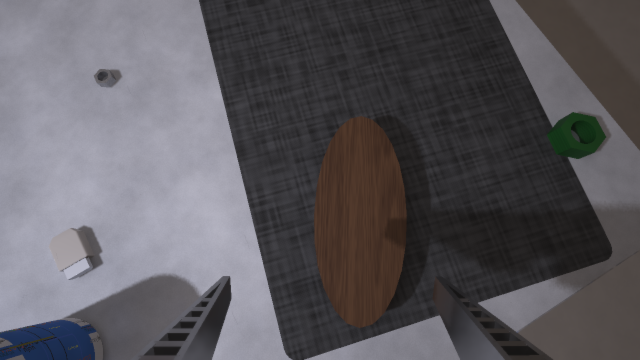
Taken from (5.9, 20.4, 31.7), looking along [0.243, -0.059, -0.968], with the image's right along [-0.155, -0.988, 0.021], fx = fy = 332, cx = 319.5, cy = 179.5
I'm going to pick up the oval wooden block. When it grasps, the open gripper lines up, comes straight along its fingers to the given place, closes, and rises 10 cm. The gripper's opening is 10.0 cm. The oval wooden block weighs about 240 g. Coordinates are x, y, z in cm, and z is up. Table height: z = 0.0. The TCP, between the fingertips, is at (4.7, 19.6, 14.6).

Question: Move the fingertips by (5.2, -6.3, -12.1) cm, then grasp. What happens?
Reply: A finger hits the oval wooden block on the way in.
